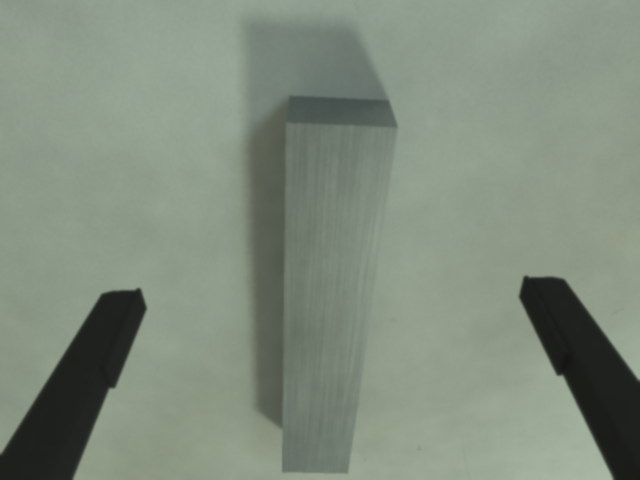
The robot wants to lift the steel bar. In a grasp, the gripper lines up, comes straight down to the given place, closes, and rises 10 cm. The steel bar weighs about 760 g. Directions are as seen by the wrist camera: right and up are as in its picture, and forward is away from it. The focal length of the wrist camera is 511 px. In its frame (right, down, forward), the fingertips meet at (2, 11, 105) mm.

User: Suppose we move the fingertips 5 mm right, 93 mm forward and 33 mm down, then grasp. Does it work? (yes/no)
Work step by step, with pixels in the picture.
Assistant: Open fingertips: (239, 354) and (438, 348)
Their height above the table: 9 mm
Way in: clear.
The fingers overlap it by 11 mm from their tips.
Width at the pads: 28 mm
Once gripped, the pads press on it head-on.
Weight: about 760 g
Center of mass: (324, 323), 16 mm horizontally from the middle of where it's gripped
The pads can hold that.
Answer: yes

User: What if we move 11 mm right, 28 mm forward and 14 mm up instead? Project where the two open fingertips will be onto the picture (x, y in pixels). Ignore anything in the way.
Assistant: (223, 231) and (521, 221)

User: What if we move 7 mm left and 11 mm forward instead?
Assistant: (130, 292) and (470, 281)

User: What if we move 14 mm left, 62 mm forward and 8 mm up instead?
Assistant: (167, 253) and (402, 245)
